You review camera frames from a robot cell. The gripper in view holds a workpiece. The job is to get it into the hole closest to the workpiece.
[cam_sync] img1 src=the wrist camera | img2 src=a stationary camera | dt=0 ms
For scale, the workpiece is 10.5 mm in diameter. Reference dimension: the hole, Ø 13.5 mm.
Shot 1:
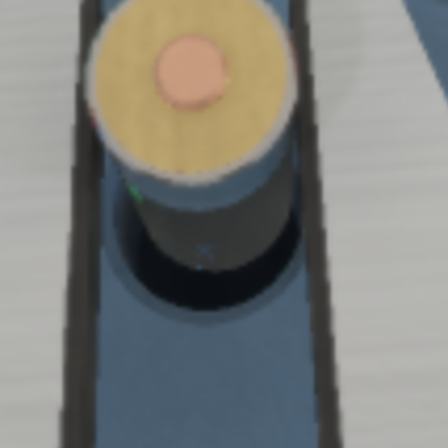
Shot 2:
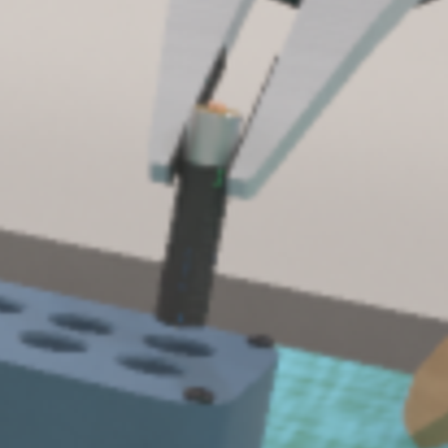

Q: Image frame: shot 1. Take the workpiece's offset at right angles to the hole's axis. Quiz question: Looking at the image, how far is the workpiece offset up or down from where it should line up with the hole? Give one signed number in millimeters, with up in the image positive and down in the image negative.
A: +0.6 mm
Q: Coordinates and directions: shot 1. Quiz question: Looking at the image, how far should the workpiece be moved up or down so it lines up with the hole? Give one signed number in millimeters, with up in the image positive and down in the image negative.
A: -0.6 mm
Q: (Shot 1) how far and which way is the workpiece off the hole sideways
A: 0.6 mm right
